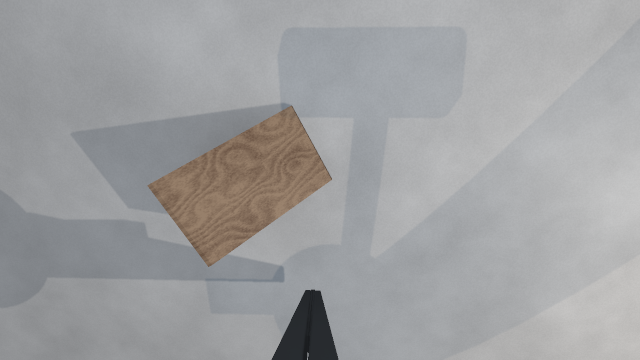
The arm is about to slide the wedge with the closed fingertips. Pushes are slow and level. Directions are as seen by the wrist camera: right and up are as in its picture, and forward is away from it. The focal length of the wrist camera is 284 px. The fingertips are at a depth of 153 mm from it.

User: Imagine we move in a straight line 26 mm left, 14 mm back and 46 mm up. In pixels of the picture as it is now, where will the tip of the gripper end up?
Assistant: (258, 213)

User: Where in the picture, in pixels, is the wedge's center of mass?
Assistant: (241, 185)

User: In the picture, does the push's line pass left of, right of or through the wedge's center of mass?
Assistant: Through it

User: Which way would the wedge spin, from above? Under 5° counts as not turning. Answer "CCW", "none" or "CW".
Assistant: none

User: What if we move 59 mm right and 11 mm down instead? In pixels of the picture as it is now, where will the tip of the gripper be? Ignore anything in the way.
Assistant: (423, 317)

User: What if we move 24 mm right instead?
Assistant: (356, 297)

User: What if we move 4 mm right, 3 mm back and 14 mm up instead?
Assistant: (320, 272)

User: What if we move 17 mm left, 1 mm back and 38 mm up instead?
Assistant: (281, 225)
